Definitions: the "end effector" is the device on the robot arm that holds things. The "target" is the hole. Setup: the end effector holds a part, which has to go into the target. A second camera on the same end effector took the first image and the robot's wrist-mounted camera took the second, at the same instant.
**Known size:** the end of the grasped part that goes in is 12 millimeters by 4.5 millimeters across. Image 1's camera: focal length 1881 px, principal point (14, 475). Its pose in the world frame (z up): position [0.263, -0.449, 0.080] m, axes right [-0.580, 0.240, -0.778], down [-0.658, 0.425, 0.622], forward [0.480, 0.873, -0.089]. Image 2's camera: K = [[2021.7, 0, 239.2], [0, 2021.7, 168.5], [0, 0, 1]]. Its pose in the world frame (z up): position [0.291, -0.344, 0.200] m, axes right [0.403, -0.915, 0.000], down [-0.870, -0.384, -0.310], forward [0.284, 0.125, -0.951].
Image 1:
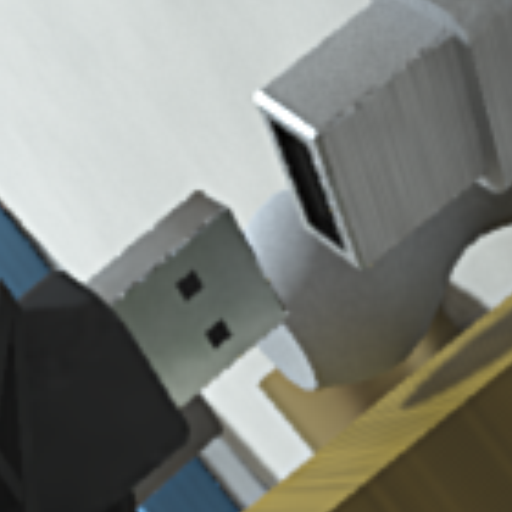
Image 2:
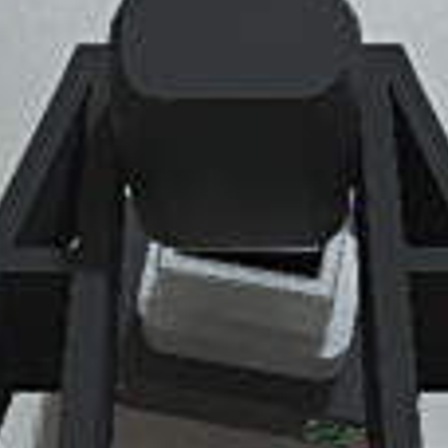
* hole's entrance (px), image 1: (308, 185)
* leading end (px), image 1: (244, 252)
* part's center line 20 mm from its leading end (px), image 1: (46, 419)
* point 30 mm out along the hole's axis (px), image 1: (6, 426)
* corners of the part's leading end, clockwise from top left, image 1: (197, 186), (229, 204), (290, 317), (259, 297)
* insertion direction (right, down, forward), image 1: [0.78, -0.62, 0.09]
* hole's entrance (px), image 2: (252, 240)
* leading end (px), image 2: (245, 226)
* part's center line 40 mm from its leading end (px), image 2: (233, 54)
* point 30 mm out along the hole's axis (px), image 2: (255, 123)
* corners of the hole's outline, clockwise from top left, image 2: (186, 201), (328, 227), (319, 280), (176, 254)
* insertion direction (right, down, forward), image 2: [0.00, 0.31, 0.95]
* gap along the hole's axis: 7 mm
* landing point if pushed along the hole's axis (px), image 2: (245, 250)
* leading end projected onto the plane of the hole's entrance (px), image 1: (317, 194)
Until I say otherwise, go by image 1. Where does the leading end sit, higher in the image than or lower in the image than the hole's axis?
lower
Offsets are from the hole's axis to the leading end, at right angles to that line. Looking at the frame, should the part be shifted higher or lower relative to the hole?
Higher
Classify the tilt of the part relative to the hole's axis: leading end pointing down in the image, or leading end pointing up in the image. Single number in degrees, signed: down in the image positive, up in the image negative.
-2
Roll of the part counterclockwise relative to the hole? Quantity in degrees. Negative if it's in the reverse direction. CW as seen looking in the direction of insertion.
11
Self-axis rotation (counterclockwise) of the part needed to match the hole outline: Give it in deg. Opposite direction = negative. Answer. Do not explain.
-11
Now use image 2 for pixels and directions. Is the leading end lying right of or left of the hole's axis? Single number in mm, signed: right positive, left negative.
-1
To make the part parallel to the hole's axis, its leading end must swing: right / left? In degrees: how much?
left, 1°
